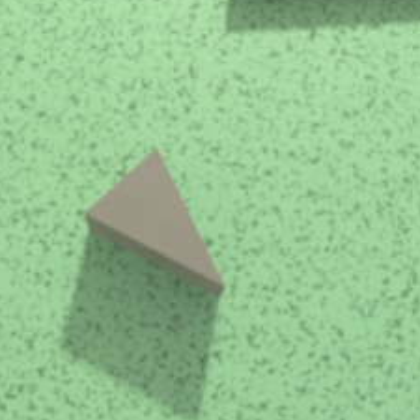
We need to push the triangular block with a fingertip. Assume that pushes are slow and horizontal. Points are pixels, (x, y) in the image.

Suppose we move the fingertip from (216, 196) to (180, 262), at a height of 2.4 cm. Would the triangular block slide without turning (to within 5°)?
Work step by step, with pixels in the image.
In the image, it goes mostly down.
The center of mass is at (154, 223). Projected to the push's height, it's at (155, 218).
The push's line passes right of the center of mass.
Pushing down, right of the center of mass, turns it clockwise.
Answer: No
